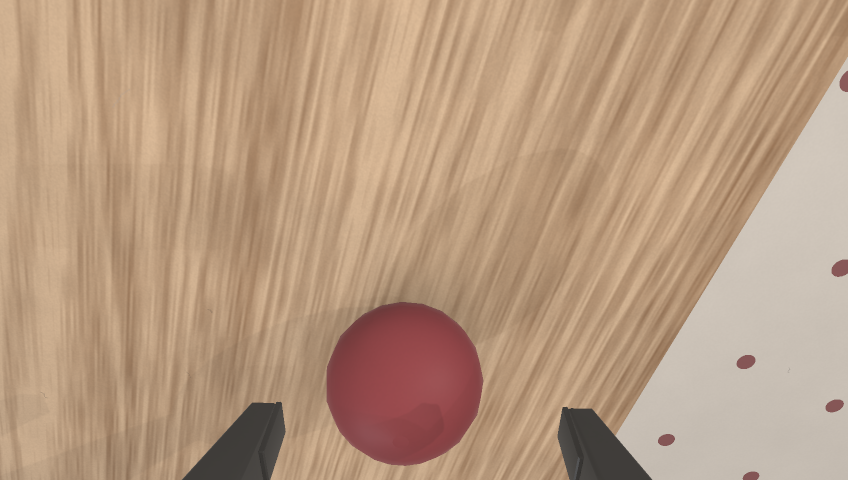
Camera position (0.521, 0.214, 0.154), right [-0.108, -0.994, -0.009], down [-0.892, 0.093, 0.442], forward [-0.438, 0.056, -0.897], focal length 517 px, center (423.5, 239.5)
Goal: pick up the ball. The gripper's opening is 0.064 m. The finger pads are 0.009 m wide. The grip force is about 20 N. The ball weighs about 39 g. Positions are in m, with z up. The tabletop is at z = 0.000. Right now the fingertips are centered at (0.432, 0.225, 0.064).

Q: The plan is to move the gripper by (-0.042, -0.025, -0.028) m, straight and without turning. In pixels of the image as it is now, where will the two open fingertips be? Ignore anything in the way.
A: (414, 442) and (618, 446)

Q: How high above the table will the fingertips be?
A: 0.036 m

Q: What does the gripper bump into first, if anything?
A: The ball
